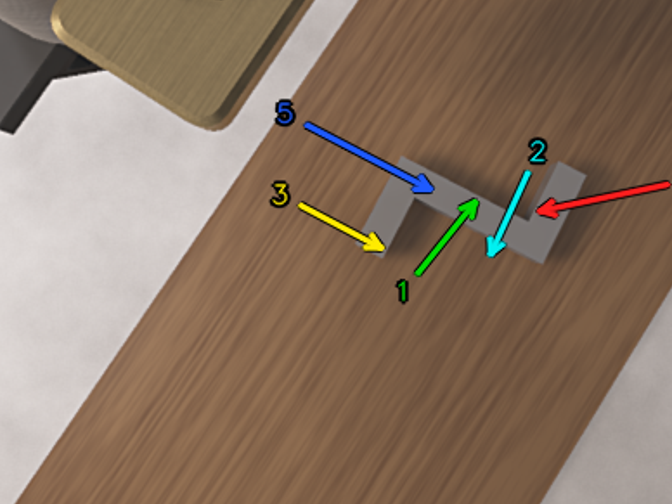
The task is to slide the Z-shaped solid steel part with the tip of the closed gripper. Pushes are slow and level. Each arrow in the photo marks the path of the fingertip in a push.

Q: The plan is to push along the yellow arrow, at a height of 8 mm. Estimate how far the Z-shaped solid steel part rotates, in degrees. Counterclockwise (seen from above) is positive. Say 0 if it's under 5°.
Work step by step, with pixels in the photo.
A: The push goes from (300, 205) to (381, 247).
In the photo, it goes mostly right.
The center of mass is at (469, 210).
The push's line passes below the center of mass.
Pushing right, below the center of mass, turns it counterclockwise.
Answer: 8
